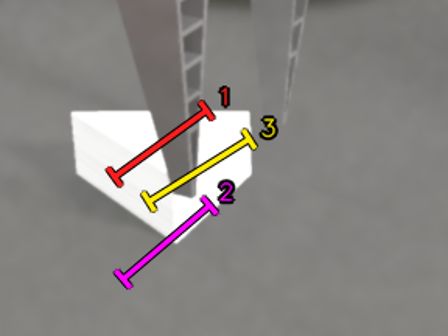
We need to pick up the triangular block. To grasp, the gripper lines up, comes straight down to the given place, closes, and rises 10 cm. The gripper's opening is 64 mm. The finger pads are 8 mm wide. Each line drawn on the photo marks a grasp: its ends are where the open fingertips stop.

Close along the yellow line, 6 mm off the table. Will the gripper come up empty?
Yes
